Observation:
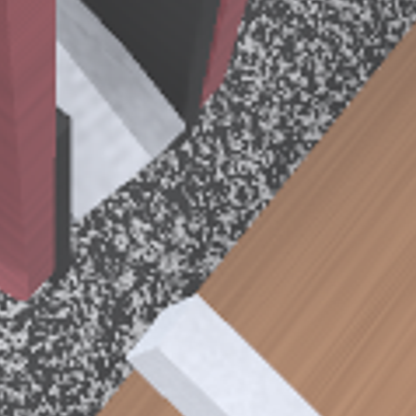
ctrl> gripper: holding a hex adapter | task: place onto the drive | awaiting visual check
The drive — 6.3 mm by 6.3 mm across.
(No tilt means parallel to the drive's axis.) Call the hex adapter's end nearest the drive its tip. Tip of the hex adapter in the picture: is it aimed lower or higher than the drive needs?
lower
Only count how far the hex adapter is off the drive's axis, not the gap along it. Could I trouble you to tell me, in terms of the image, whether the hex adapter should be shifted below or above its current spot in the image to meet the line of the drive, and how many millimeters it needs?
Below, 6 mm
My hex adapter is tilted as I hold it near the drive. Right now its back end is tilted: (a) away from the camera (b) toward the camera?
a
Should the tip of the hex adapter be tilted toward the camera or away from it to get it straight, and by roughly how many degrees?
Away from the camera, 4°
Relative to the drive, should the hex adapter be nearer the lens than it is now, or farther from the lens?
Farther
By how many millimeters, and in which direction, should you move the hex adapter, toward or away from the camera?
10 mm away from the camera
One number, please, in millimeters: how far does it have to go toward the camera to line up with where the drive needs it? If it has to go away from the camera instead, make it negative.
-10 mm
